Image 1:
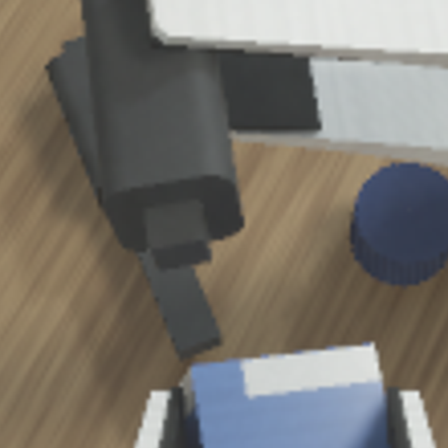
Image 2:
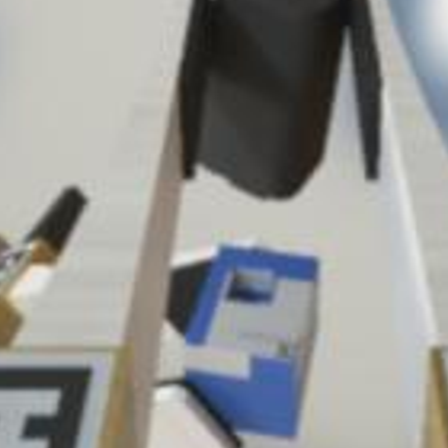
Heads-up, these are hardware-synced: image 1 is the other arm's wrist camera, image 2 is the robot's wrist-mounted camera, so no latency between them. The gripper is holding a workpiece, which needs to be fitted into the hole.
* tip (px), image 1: x=181, y=255
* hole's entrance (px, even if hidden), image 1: x=250, y=371
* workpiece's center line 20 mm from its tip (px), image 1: x=163, y=122
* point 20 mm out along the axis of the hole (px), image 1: x=225, y=223
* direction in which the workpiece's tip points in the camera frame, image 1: [0.15, 0.91, -0.39]
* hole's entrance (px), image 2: x=252, y=286
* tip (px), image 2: x=256, y=181
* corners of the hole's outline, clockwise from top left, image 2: x=234, y=266, x=279, y=272, x=270, y=307, x=223, y=300
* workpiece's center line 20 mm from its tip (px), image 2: x=271, y=84
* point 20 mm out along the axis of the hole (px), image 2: x=251, y=187
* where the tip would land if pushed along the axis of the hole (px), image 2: x=256, y=258
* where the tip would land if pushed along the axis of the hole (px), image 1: x=200, y=377

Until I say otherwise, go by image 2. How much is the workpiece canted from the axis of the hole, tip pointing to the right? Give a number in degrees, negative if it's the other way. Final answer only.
-7

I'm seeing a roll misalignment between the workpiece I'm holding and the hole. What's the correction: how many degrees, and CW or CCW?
16° CCW

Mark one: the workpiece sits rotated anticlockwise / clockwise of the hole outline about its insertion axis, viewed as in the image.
clockwise

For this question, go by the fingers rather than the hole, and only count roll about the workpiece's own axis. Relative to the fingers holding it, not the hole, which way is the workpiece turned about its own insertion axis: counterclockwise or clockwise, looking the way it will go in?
Clockwise

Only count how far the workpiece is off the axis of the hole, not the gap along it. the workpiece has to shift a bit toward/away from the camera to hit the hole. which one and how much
toward, 6.6 mm

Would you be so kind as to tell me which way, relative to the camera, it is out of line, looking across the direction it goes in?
Away from the camera

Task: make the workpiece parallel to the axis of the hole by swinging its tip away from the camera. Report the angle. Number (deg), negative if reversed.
-4

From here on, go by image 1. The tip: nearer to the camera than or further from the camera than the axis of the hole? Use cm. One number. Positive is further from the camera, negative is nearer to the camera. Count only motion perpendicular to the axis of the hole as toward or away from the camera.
-0.20

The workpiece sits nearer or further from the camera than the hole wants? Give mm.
Nearer, 2.0 mm.
